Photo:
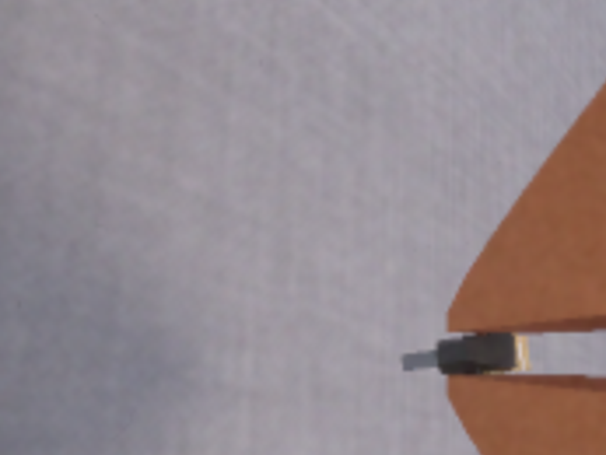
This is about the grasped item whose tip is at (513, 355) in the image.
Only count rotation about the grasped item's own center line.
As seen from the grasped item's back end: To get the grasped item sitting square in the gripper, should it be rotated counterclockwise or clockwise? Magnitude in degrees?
7° clockwise

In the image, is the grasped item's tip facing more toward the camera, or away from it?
Away

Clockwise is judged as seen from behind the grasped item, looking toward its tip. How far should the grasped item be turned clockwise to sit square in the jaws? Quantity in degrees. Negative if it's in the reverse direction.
+7
